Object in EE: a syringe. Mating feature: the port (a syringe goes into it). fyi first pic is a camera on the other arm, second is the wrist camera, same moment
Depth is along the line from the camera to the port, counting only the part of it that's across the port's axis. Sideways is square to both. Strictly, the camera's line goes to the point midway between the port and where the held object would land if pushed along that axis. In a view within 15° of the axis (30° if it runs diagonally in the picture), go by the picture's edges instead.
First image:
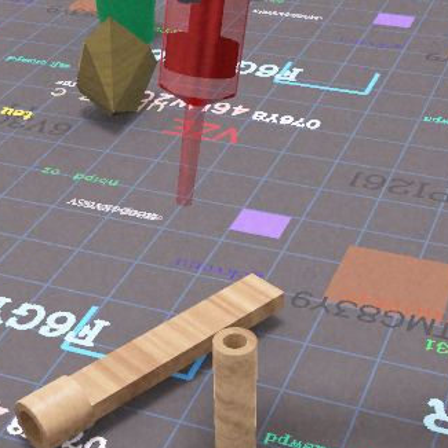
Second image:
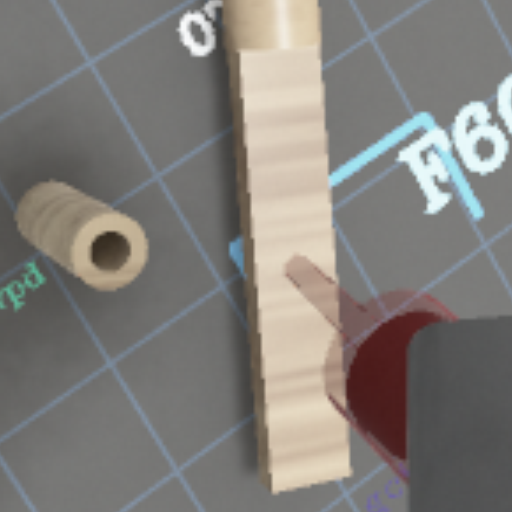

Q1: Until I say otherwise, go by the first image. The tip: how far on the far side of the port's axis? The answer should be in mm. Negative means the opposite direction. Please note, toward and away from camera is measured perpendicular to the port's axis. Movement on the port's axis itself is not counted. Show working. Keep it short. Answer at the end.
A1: The first image: tip at (183, 203), port at (234, 341)
The second image: tip at (296, 267), port at (110, 251)
Let g be the gap along the axis, d the offset away from the first image's camera, and s the offset to the right in the first image
s ≈ -10.5 mm
In the first image it looks 29.8 mm out along the axis: 0.78 g + 0.63 d + 0.02 s = 29.8
In the second image it looks 20.0 mm out along the axis: 0.3 g + 0.95 d - 0.04 s = 20.0
Solving: g = 29.3 mm, d = 11.4 mm
So: 11.4
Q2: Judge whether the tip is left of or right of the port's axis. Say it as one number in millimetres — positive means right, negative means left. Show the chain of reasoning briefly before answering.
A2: Tip at (183, 203), port at (234, 341)
Gap along the axis ≈ 29.8 mm
Pushed straight in, it lands at (189, 313)
Its miss has a component of 45.1 px left
Scale that way ≈ 4.3 px/mm
Offset = 45.1 / 4.3 = 10.5 mm
So: -10.5
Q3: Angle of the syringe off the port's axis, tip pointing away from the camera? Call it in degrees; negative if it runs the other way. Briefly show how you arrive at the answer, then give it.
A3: If it were straight, the syringe would be seen about 59° from end-on
It's seen about 72° from end-on
Its tail end leans 72 - 59 = 13° farther from the camera, so its tip points closer to the camera
So: -13
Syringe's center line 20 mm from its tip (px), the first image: (194, 110)
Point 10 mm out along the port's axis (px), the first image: (234, 306)
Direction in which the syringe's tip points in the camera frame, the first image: [-0.12, 0.87, 0.49]
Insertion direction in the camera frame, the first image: [0.03, 0.74, 0.67]
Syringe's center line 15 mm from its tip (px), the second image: (351, 320)
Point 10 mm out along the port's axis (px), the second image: (130, 264)
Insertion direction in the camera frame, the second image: [-0.42, -0.01, 0.91]
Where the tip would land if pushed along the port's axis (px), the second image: (218, 230)
